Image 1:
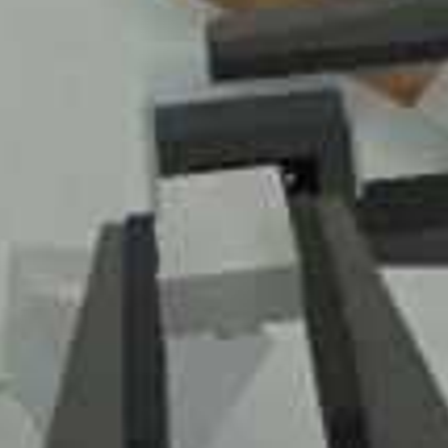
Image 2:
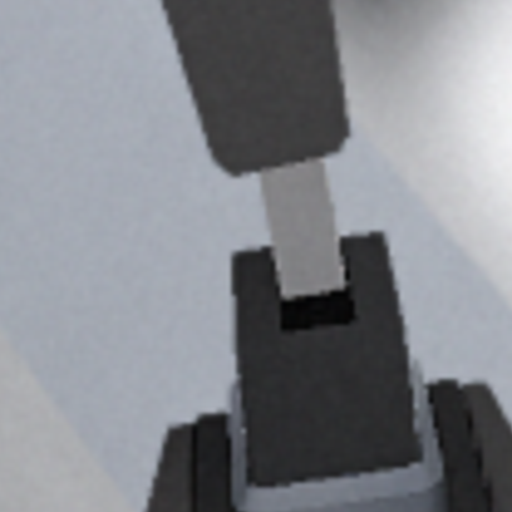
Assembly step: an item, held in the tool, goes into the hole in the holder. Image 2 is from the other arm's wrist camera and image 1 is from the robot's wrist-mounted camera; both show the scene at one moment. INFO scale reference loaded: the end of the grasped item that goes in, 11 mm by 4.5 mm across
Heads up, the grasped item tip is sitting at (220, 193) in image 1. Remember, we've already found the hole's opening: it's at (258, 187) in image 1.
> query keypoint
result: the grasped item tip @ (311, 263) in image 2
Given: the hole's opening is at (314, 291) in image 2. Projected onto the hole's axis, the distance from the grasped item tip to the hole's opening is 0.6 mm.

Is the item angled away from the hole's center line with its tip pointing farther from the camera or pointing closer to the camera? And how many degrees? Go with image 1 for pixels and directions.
closer, 3°
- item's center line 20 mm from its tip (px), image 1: (234, 291)
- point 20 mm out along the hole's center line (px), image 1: (272, 271)
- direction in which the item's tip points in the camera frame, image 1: [-0.08, -0.17, 0.98]
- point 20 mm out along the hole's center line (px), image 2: (281, 22)
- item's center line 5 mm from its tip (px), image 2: (299, 199)
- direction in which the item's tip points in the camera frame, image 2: [0.15, 0.95, 0.29]
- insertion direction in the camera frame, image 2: [0.09, 0.96, 0.27]
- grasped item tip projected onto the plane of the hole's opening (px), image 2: (312, 270)
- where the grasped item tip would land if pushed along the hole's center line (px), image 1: (219, 191)
